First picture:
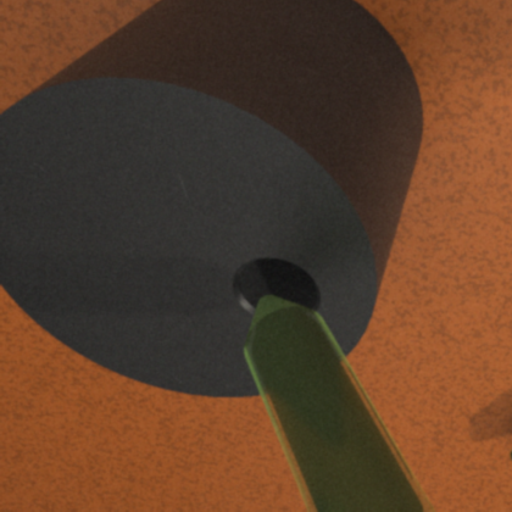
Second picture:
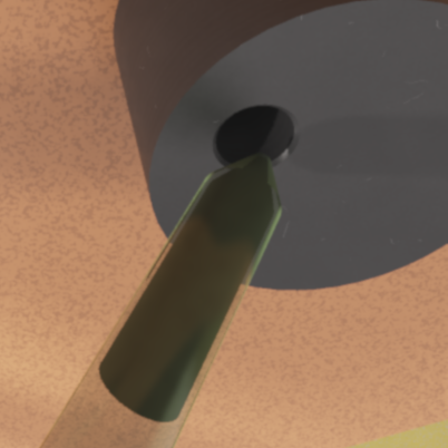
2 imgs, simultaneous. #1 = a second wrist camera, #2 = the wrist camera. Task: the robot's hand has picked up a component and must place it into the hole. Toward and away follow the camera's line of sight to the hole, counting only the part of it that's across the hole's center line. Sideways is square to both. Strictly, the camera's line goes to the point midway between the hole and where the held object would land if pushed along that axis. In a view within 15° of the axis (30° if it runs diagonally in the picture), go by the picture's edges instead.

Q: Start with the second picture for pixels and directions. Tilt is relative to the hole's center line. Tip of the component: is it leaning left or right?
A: Right.
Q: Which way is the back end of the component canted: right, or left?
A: It's canted left.
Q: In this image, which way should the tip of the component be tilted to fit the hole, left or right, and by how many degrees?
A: Left, 29 degrees
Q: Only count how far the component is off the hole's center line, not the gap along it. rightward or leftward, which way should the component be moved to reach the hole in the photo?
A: rightward
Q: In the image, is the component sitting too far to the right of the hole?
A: No
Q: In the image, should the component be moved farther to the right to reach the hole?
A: Yes
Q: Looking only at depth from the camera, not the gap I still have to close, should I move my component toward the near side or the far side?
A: Toward the near side.
